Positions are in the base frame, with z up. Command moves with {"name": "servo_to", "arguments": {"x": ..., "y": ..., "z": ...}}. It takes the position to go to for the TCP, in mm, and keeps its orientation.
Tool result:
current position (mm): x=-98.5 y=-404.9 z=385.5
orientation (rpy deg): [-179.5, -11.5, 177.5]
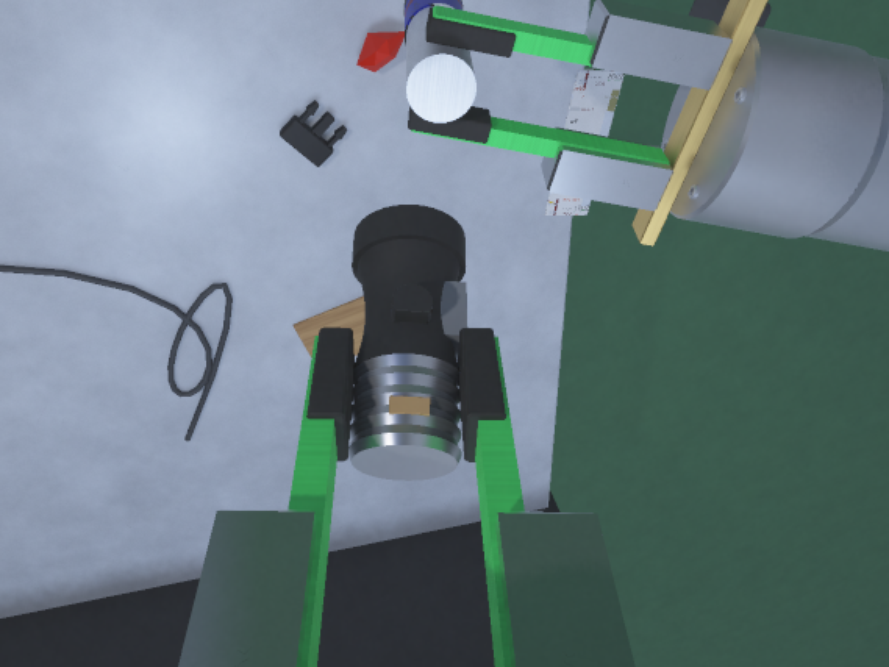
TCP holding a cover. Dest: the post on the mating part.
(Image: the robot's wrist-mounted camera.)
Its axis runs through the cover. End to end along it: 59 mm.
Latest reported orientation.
[-179.5, -11.5, 177.5]

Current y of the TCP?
-404.9 mm
